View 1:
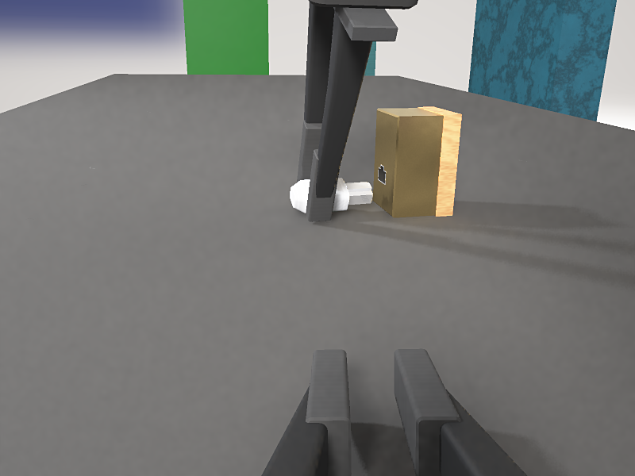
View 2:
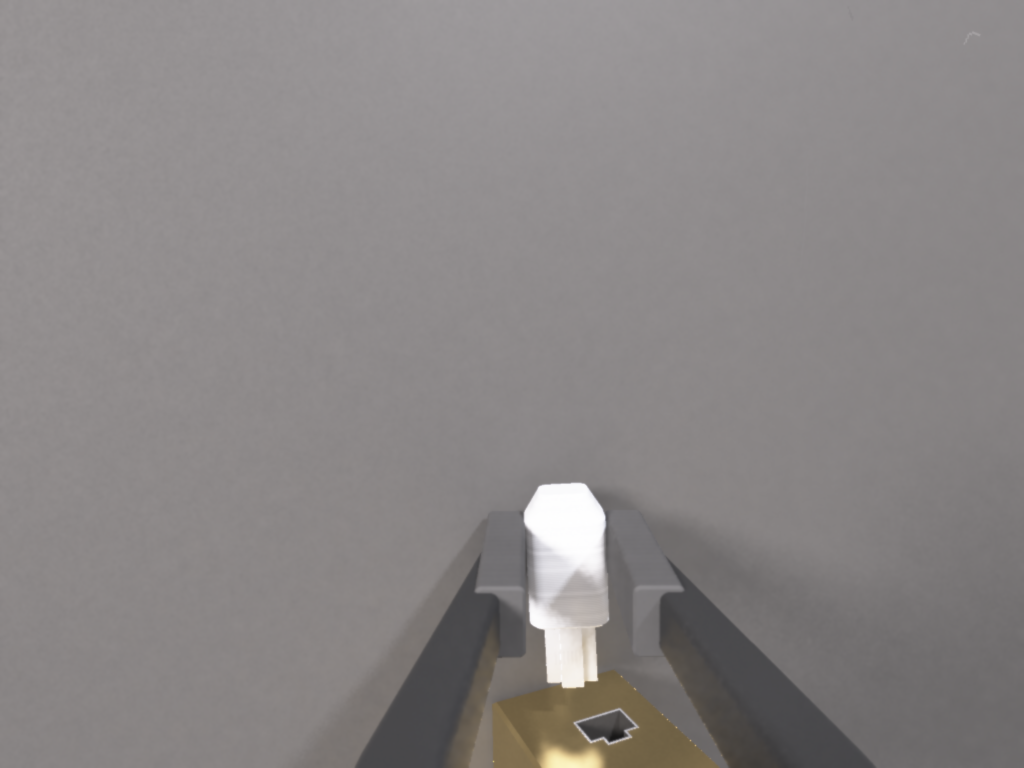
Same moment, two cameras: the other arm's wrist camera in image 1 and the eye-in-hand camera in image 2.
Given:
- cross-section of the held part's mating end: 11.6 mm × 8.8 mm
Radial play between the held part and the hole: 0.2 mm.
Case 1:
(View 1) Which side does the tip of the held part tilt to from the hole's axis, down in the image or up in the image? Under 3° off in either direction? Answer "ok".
ok
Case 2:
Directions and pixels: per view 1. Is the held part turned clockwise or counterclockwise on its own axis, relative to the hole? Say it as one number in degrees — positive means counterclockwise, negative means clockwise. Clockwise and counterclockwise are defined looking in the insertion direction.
-25
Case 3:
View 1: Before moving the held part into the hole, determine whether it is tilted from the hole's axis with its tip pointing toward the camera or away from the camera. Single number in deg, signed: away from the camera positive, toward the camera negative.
2
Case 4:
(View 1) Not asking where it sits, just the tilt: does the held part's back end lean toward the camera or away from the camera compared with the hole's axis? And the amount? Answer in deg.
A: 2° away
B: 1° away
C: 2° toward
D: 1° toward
C
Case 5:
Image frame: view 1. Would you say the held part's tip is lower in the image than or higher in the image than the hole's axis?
lower
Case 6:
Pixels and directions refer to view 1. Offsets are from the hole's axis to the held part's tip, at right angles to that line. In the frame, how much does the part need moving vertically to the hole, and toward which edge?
9 mm, toward the top edge
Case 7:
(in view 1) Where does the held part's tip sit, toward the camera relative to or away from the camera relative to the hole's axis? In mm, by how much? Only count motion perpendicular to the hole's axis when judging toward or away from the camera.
toward, 2 mm
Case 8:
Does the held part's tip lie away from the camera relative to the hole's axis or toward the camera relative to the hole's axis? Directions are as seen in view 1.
toward
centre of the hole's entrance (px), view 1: (381,175)
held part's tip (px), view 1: (369,192)
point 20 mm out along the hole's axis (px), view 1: (349,177)
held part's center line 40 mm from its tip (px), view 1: (302,196)
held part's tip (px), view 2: (571,674)
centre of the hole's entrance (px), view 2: (605,725)
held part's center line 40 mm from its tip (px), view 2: (563,513)
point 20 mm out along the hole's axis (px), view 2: (606,643)
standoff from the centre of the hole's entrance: 9 mm
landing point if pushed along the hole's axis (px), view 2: (571,709)
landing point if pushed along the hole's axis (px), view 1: (383,191)
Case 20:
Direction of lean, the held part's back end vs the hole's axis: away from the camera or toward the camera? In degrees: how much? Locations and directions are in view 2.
toward, 1°
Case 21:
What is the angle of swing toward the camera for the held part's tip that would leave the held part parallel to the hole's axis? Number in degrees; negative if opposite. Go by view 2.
1
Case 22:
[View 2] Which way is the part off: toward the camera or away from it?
Away from the camera, 5 mm.
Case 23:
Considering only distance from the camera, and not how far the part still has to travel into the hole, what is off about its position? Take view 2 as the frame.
It is too far from the camera
